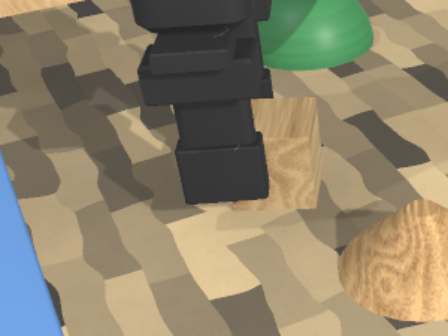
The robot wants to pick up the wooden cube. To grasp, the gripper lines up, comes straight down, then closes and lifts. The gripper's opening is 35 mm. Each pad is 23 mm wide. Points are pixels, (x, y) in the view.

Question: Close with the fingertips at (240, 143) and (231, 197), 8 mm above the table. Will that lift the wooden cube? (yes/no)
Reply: yes
